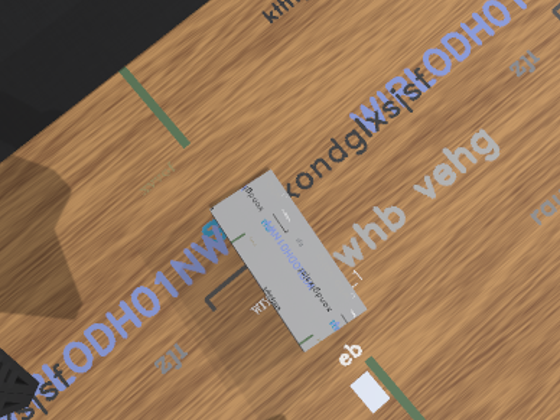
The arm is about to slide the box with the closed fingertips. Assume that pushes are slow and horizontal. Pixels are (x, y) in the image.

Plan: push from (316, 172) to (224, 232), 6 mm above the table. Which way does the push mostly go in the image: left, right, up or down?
left

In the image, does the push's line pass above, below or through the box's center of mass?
Above it

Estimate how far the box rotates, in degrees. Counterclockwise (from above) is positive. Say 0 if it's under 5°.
49
